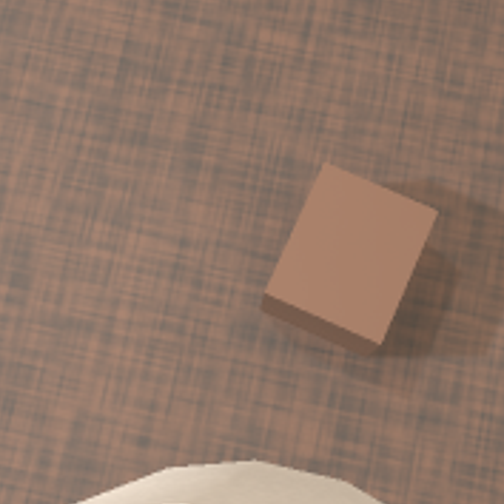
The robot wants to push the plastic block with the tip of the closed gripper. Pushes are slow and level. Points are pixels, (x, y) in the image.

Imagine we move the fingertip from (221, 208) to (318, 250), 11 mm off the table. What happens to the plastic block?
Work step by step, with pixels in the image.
In the image, it goes mostly right.
The center of mass is at (345, 262).
The push's line passes through the center of mass.
Pushing right, through the center of mass, slides it with almost no turn.
Answer: It slides along with almost no turn.
